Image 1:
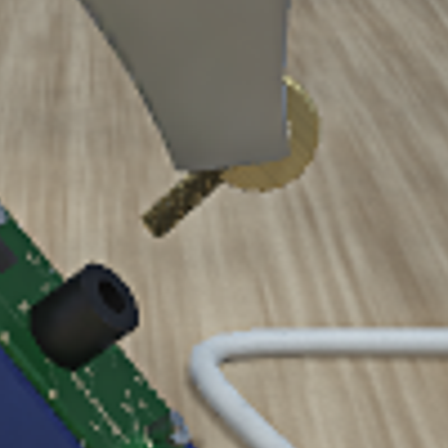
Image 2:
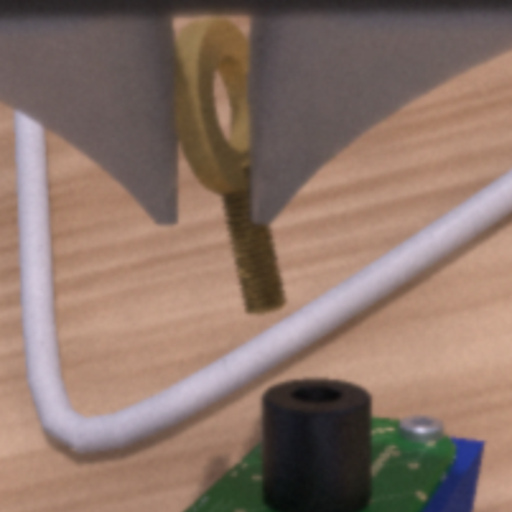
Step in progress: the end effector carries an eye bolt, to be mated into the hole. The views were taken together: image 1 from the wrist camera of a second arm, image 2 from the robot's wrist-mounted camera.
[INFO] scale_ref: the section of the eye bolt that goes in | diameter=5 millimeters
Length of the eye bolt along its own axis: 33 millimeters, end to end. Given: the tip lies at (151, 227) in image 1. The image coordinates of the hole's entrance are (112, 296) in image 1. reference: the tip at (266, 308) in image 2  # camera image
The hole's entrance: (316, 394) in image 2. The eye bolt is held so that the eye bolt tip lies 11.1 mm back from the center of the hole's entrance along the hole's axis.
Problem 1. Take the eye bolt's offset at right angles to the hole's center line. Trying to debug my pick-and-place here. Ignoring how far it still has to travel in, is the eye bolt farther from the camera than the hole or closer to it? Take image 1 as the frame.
Farther
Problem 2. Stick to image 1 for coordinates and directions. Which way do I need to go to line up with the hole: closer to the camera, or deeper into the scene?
Closer to the camera.
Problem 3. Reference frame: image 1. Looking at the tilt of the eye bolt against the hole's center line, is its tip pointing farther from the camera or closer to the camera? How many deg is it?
10 degrees closer
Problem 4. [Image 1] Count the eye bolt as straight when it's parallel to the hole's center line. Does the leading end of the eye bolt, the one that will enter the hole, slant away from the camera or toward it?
toward
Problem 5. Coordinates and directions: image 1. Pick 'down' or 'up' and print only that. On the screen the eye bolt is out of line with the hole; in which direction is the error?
up
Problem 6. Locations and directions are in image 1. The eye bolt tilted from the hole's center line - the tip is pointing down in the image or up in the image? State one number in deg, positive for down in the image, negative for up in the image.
6
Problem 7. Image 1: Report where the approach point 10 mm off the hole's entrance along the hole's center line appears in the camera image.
(156, 263)
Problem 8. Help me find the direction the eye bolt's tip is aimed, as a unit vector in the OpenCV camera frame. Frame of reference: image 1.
[-0.66, 0.67, 0.34]
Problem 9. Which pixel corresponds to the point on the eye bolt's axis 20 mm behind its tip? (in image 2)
(229, 134)
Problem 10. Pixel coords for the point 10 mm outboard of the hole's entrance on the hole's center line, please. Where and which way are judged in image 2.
(316, 310)
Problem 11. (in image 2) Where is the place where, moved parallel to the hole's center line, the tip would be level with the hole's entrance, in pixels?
(267, 402)
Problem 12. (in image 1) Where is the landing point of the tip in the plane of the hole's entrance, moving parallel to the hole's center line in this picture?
(102, 263)
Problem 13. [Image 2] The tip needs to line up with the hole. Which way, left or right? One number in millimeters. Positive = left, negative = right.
-5.7
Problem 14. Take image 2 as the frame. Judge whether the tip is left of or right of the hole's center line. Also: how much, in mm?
5.7 mm left
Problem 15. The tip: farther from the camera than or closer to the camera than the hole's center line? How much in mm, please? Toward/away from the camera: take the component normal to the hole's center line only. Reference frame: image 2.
2.8 mm closer
